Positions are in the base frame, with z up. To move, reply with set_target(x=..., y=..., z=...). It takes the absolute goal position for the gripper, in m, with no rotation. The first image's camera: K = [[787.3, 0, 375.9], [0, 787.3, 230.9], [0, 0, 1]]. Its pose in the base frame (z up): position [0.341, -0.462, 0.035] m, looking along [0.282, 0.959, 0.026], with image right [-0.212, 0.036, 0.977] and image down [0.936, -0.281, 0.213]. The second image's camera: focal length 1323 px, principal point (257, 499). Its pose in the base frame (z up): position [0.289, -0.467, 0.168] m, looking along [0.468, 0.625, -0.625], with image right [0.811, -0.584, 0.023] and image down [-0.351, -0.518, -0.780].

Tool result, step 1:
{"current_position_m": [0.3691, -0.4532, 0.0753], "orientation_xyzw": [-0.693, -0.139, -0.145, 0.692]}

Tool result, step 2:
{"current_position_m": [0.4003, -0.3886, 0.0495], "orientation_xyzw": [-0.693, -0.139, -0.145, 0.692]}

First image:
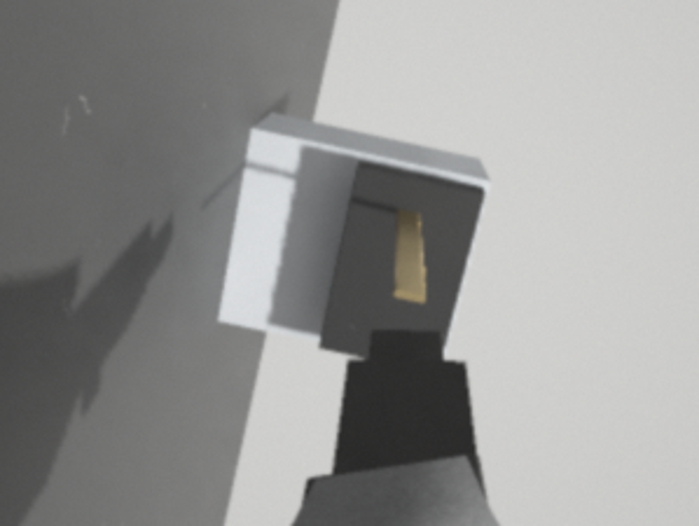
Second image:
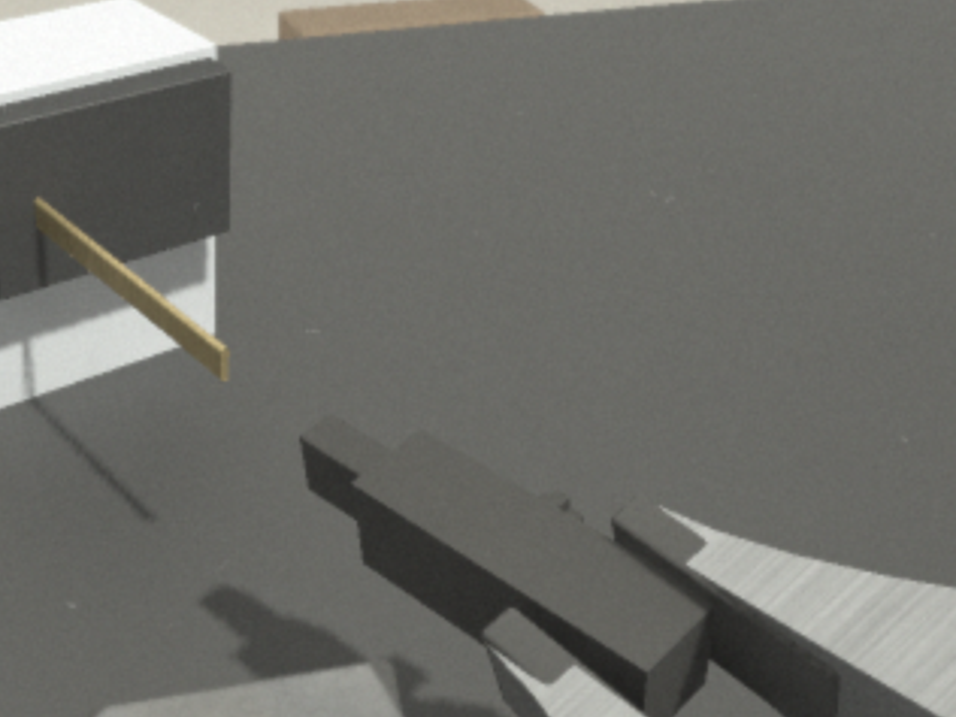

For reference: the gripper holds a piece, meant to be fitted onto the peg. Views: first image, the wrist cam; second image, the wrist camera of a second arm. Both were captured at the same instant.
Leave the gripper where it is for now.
set_target(x=0.4003, y=-0.3886, z=0.0495)
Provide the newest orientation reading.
[-0.693, -0.139, -0.145, 0.692]
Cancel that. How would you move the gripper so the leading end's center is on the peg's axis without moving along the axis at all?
set_target(x=0.4011, y=-0.3886, z=0.0505)
